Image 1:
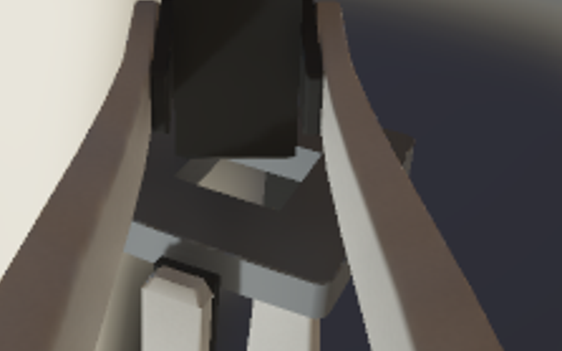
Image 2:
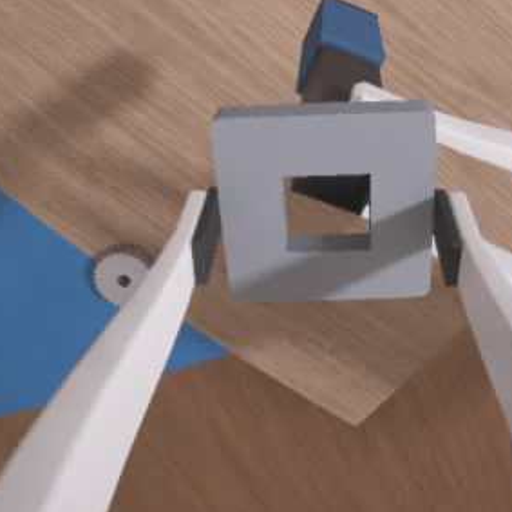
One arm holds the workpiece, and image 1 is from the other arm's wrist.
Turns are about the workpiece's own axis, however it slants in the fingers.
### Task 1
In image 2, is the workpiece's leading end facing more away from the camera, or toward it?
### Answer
away

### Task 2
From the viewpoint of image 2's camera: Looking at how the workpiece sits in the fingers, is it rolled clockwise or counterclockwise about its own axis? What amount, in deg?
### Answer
counterclockwise, 2.4°

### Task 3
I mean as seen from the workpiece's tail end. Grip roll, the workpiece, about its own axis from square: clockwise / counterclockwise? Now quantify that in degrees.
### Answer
counterclockwise, 2.4°
